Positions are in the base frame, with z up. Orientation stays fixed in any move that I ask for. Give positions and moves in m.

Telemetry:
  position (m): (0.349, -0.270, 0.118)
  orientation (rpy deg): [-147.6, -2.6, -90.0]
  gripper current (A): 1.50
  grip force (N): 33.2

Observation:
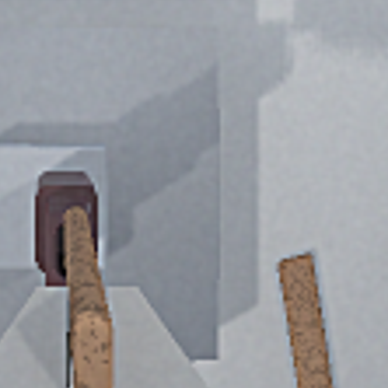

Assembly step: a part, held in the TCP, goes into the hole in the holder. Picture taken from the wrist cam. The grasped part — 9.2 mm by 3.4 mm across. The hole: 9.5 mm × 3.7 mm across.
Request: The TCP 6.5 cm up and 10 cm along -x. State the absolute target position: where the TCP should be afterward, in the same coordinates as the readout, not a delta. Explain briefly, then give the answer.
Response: Now at (0.349, -0.270, 0.118)
Move by (-0.100, 0.000, 0.065)
x: 0.349 - 0.100 = 0.249
y: -0.270 + 0.000 = -0.270
z: 0.118 + 0.065 = 0.183
Final answer: (0.249, -0.270, 0.183)
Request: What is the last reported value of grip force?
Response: 33.2 N
